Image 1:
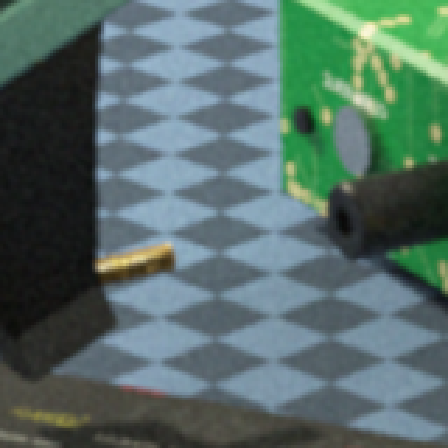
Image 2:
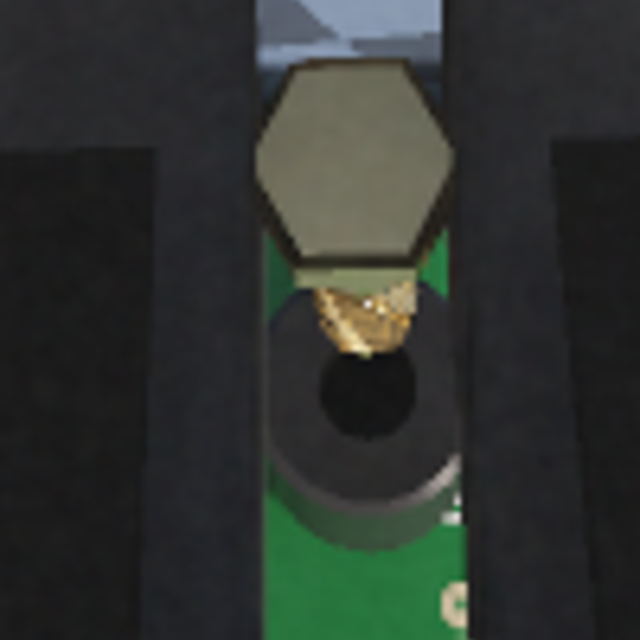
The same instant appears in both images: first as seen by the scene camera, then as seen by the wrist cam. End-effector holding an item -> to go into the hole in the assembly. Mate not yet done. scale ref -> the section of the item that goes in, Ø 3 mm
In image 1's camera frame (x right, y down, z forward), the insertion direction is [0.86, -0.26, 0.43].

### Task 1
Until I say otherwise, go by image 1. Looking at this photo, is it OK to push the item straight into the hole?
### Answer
Yes. It's lined up and straight, so push it straight in.
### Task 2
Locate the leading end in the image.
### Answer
[170, 257]
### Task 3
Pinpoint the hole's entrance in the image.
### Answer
[343, 222]
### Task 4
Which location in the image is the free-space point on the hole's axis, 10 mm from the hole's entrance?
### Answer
[260, 241]
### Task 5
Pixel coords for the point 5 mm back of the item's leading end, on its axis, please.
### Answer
[127, 266]
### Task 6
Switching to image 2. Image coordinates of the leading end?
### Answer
[366, 301]
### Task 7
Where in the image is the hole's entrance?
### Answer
[367, 386]
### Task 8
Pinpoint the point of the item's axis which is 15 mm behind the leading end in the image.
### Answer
[356, 203]
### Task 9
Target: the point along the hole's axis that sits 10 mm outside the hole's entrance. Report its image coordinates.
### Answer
[367, 340]
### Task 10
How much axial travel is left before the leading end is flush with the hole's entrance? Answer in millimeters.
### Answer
20.6 mm
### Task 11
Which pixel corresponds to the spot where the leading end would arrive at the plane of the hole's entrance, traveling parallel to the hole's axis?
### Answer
[367, 402]
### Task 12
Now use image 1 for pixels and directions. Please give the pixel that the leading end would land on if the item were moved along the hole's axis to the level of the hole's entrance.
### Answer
[343, 217]
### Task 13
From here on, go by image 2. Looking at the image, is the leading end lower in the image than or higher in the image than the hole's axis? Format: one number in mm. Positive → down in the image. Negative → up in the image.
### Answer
0.5
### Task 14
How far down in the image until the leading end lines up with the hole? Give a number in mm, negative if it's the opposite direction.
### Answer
-0.5
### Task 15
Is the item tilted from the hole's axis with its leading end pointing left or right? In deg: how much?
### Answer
0.8 degrees right
